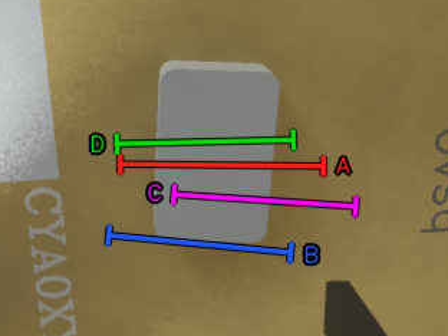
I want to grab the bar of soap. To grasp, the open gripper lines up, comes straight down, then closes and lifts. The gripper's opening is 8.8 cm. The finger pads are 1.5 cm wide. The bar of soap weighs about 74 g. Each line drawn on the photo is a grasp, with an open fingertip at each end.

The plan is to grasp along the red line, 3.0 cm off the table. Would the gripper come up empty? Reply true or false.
true
